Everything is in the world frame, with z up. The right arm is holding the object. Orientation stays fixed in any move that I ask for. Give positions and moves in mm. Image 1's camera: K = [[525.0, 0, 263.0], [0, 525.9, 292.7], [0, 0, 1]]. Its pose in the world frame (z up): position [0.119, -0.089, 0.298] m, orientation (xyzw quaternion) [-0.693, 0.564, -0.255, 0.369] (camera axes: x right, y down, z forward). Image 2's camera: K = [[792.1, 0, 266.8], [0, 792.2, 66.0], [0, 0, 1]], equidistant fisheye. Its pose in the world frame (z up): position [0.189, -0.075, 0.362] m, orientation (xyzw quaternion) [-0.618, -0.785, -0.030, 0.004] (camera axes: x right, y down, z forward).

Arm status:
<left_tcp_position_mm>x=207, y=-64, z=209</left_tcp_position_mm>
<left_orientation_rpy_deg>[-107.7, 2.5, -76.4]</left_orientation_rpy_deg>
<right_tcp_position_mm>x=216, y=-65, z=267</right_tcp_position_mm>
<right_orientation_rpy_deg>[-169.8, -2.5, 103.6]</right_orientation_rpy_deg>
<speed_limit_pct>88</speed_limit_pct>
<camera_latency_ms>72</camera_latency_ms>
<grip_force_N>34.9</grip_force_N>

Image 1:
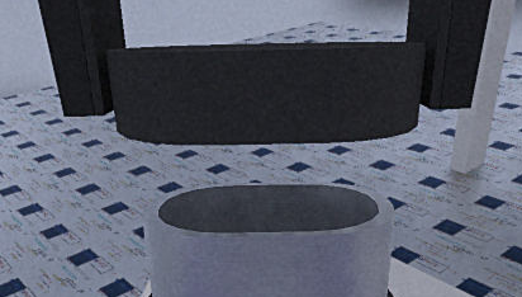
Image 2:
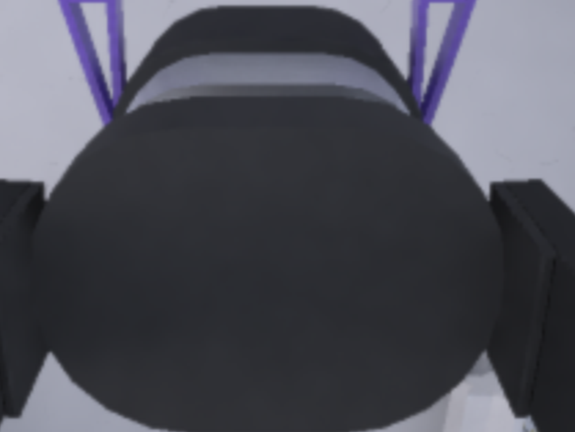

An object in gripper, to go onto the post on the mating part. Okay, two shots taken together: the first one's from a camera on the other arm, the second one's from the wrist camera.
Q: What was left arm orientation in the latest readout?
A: [-107.7, 2.5, -76.4]
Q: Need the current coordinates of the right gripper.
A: x=216, y=-65, z=267
